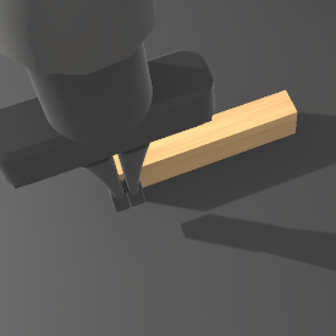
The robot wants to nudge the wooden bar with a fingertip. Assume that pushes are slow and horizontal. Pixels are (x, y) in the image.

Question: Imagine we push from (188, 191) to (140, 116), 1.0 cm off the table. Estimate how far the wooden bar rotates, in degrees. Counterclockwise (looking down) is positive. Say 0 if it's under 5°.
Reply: -41
